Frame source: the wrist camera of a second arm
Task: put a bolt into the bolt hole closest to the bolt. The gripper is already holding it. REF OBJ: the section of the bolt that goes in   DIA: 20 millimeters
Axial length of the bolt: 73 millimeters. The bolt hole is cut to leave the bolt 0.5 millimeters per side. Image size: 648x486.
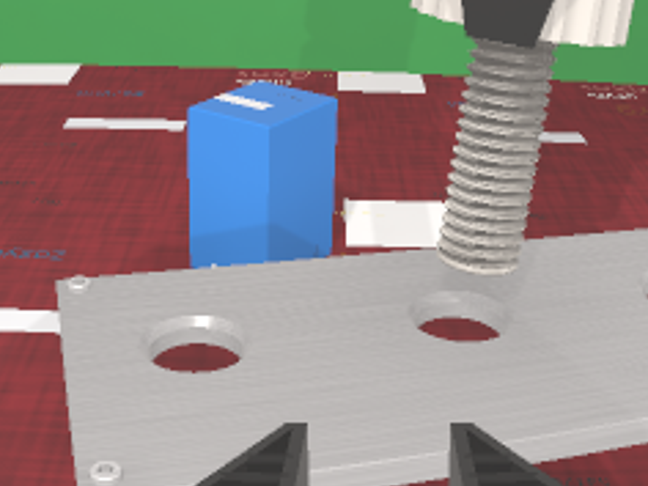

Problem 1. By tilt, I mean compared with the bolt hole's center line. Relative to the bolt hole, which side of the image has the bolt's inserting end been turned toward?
Left
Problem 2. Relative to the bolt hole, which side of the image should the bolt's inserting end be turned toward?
Right
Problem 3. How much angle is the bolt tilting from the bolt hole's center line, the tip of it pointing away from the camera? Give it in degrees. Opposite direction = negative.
-6
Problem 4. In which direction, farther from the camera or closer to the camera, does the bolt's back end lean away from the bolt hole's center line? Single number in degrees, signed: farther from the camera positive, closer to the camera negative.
6
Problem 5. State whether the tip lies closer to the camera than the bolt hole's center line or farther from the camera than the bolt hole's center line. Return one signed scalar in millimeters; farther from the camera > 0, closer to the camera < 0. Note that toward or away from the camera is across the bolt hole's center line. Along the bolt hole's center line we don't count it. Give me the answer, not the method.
4.8
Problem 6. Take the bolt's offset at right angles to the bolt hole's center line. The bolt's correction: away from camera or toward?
Toward the camera.
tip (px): (476, 261)
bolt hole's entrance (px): (460, 315)
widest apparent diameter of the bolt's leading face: 78 px
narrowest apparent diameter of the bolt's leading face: 25 px
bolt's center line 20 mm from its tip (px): (491, 179)
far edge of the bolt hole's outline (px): (462, 294)
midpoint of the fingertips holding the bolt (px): (516, 29)
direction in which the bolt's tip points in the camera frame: [-0.14, 0.94, 0.30]
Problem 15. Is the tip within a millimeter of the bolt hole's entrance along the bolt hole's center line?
no
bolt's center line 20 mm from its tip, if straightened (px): (484, 181)
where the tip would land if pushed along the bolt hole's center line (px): (471, 306)
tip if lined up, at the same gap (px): (464, 269)
